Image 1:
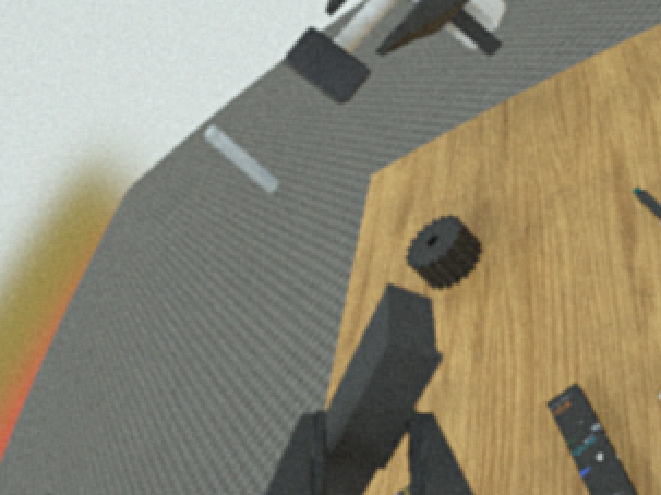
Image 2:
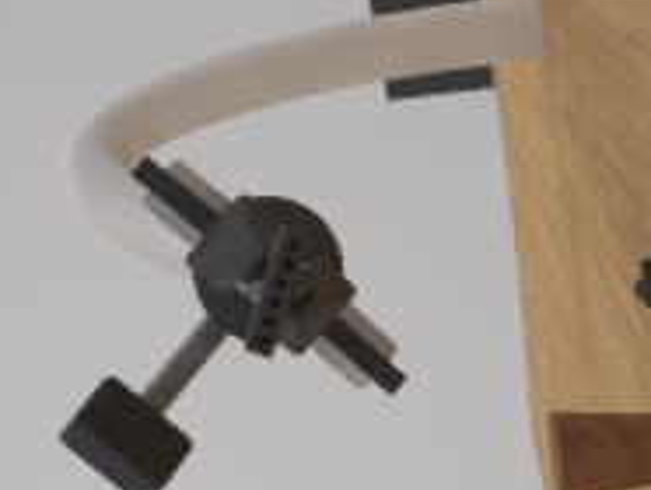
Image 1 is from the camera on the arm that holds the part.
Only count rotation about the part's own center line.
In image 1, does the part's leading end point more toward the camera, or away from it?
away

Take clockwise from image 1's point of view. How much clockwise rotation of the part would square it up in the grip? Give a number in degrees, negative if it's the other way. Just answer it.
-23

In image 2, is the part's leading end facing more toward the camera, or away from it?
toward

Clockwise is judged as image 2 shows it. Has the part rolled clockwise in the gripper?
no

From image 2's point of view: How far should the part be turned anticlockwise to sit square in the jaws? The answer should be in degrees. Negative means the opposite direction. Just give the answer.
-23
